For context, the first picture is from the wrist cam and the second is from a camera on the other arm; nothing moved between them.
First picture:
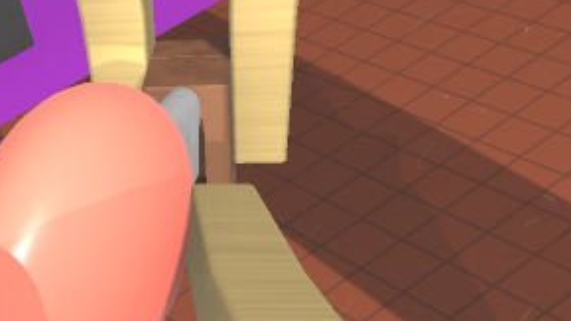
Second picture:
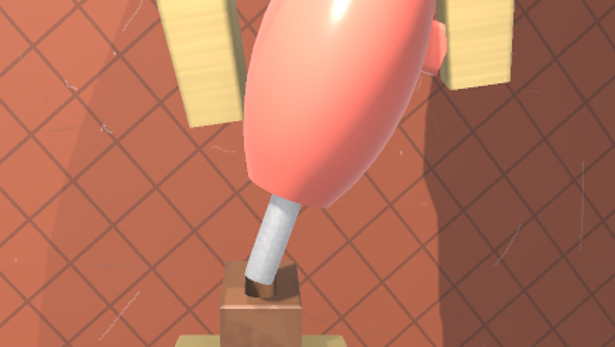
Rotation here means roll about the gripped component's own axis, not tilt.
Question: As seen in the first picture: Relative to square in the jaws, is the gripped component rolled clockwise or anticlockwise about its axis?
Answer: anticlockwise
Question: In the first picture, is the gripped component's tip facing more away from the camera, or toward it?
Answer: away
